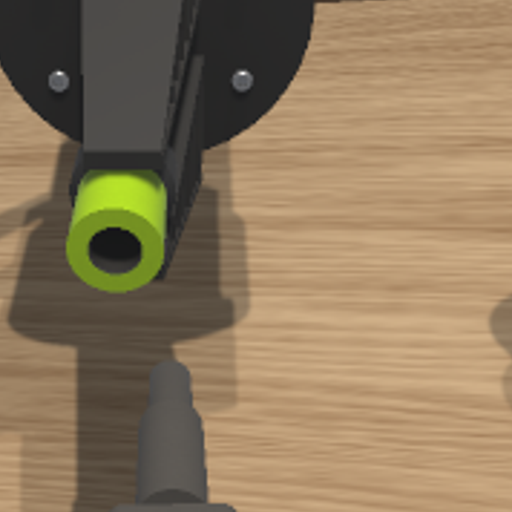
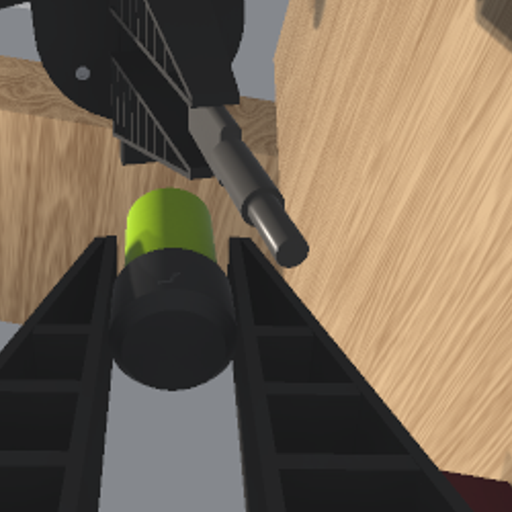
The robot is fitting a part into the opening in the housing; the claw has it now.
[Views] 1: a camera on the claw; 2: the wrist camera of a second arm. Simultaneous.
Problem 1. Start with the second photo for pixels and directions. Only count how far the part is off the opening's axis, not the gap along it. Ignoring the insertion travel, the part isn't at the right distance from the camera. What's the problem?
It's too far from the camera.

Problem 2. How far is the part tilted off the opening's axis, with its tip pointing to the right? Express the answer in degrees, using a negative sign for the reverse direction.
11

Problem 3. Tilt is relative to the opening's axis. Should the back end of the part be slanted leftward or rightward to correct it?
It should be slanted rightward.
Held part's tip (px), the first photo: (170, 378)
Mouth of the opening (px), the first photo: (115, 251)
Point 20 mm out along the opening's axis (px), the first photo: (104, 332)
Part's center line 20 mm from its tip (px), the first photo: (171, 446)
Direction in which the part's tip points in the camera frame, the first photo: [0.00, -0.35, 0.94]
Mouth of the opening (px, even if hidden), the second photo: (169, 224)
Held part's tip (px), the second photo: (292, 253)
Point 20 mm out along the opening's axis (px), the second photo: (167, 163)
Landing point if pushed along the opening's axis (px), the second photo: (294, 260)
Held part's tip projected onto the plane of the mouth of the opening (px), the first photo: (170, 369)

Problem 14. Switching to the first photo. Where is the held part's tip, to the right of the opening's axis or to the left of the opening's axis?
Right

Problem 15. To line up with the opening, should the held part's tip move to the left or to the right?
Left
